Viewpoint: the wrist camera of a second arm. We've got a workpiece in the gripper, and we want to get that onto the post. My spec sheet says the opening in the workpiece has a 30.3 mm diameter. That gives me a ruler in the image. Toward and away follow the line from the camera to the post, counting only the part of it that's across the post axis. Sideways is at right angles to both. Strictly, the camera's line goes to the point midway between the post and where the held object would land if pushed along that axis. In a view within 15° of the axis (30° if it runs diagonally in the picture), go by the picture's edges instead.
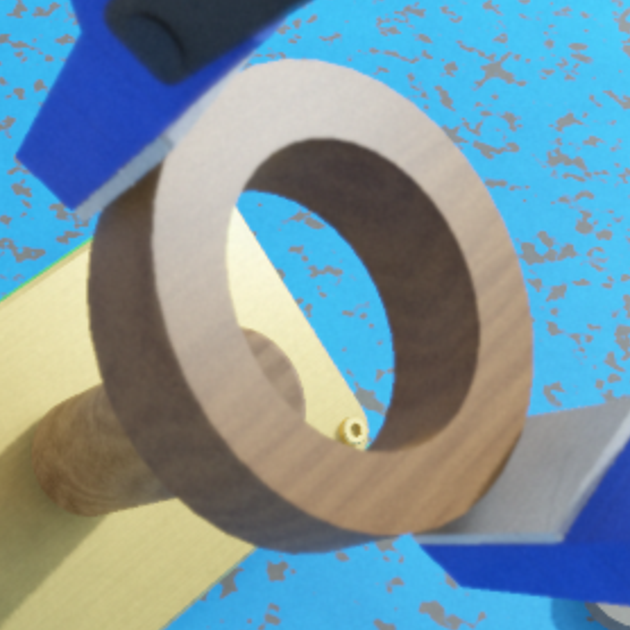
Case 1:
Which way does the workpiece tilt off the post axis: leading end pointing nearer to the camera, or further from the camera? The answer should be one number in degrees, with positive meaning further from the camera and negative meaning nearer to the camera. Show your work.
If it were straight, the workpiece would be seen about 35° from end-on
It's seen about 43° from end-on
Its rear end leans 43 - 35 = 8° further from the camera, so its leading end points nearer to the camera
Answer: -8
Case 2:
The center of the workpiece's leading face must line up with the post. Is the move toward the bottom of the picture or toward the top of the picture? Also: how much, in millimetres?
5.5 mm down
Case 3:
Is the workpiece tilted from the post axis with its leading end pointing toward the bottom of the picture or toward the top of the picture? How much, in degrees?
3 deg down
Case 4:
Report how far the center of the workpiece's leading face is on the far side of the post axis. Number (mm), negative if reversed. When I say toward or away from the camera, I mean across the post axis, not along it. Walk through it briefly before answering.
Leading end at [280, 334], post at [247, 400]
Gap along the axis ≈ 22.0 mm
Pushed straight on, it lands at [179, 377]
Its miss has a component of 55.8 px nearer to the camera
Scale that way ≈ 7.19 px/mm
Offset = 55.8 / 7.19 = 7.8 mm
Answer: -7.8
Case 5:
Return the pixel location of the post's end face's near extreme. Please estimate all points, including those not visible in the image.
[195, 421]
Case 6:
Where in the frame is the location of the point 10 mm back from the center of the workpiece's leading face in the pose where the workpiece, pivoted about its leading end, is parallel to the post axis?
[339, 309]
